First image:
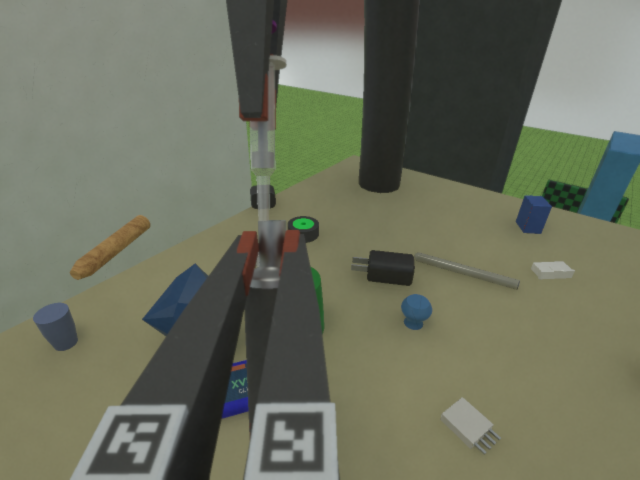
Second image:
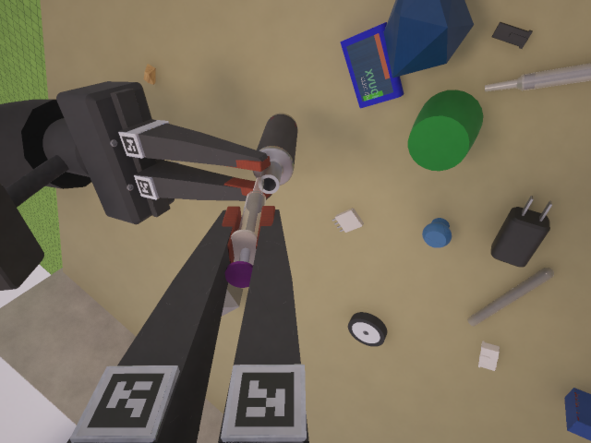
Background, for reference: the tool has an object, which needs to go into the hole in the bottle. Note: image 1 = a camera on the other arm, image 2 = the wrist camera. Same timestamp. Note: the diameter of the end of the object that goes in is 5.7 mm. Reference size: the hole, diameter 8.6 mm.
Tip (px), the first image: [263, 220]
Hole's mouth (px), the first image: [272, 220]
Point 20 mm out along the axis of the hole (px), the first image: [270, 175]
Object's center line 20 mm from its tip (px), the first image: [263, 174]
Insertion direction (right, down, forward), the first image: [0.02, 0.99, 0.10]
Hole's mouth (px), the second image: [268, 184]
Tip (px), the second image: [260, 180]
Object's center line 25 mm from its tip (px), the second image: [255, 201]
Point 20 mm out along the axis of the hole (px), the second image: [264, 200]
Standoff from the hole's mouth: 0 mm
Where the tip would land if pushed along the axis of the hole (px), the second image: [260, 180]
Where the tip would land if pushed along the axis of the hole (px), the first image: [263, 221]
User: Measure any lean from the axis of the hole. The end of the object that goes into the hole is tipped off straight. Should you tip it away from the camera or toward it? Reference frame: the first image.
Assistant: away
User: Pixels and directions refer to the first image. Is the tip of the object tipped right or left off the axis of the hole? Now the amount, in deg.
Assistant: Left, 1°
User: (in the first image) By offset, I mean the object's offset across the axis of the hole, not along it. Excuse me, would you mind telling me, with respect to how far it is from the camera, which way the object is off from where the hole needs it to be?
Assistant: Too near the camera
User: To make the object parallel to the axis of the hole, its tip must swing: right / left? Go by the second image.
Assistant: Right
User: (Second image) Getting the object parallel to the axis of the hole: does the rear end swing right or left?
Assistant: Left
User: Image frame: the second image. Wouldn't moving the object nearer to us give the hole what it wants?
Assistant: No
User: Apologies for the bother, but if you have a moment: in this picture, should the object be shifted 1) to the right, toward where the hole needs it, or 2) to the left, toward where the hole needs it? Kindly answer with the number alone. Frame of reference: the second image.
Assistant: 1
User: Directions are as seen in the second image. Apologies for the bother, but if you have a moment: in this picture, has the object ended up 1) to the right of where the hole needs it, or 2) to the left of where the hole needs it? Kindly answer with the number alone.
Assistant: 2
